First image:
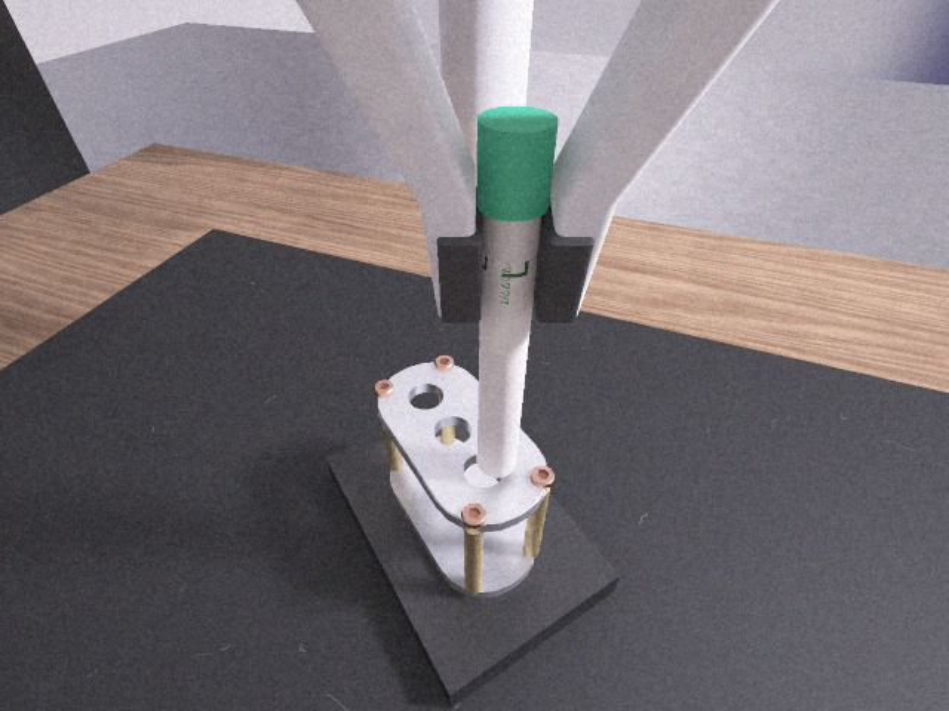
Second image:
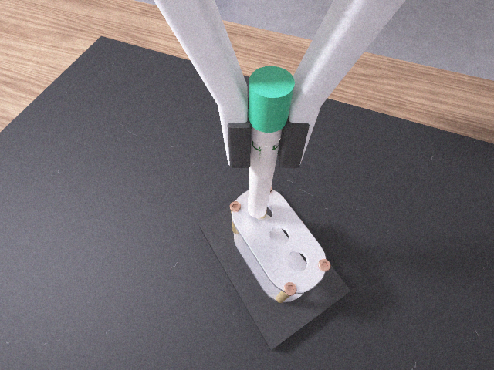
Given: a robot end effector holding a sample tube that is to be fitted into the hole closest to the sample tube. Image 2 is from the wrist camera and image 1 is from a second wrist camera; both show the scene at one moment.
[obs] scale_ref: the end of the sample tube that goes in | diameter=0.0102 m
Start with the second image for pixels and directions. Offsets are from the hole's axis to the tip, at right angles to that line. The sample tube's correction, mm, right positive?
3.3 mm
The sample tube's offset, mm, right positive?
-3.3 mm
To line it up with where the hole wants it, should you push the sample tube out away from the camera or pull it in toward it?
Push out
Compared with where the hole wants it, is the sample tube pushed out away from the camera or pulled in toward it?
Pulled in
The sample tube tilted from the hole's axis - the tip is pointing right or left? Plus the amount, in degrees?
0 deg
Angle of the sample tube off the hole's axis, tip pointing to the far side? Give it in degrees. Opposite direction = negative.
0
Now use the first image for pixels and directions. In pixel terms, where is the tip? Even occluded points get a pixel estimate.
(496, 463)
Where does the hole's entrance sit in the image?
(483, 470)
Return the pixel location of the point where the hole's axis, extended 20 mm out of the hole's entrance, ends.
(484, 420)
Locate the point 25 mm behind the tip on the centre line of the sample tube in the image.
(500, 397)
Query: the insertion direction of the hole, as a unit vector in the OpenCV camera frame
[0.00, 0.73, 0.68]
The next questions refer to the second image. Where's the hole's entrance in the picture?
(263, 211)
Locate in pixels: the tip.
(257, 209)
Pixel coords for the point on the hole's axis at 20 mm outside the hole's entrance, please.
(265, 195)
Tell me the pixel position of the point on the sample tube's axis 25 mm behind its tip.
(259, 188)
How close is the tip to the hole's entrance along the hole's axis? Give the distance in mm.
2.7 mm
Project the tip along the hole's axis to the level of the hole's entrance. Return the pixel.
(256, 211)
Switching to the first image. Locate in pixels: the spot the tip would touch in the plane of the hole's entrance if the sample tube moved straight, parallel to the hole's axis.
(495, 469)
